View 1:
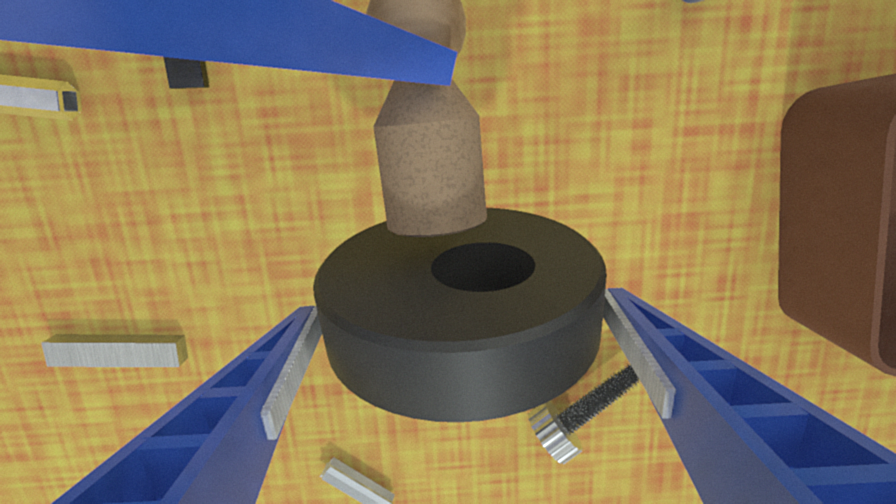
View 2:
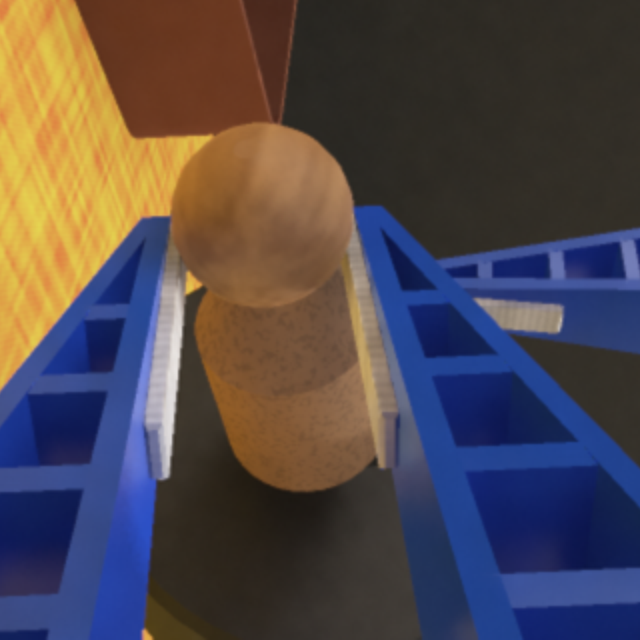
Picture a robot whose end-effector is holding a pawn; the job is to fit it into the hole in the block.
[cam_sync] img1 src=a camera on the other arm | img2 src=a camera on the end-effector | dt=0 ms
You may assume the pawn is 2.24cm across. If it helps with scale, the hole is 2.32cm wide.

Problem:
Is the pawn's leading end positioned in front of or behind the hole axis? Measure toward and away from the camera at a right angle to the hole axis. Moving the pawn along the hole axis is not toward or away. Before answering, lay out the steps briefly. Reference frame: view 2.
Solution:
View 2: leading end at (307, 416), hole at (350, 397)
View 1: leading end at (437, 223), hole at (482, 264)
Let g be the gap along the axis, d the offset away from view 2's camera, and s the offset to the right in view 2
s ≈ -5.8 mm
In view 2 it looks -3.3 mm out along the axis: 0.56 g + 0.83 d + 0.03 s = -3.3
In view 1 it looks 9.7 mm out along the axis: 0.88 g + 0.04 d - 0.47 s = 9.7
Solving: g = 8.4 mm, d = -9.4 mm
=> In front
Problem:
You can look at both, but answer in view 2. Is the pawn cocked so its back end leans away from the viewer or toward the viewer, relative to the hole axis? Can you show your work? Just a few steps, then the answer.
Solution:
If it were straight, the pawn would be seen about 33° from end-on
It's seen about 32° from end-on
Its back end leans 33 - 32 = 1° toward the viewer, so its leading end points away from the viewer
=> Toward
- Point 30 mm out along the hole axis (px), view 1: (477, 128)
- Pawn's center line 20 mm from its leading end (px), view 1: (427, 132)
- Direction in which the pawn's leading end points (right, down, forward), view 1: [0.10, 0.95, 0.30]
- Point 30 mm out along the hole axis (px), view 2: (365, 264)
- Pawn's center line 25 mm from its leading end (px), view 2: (282, 303)
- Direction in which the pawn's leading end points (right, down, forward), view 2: [0.16, 0.74, 0.66]
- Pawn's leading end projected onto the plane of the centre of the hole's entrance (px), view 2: (305, 448)
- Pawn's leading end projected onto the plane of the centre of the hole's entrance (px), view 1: (440, 256)
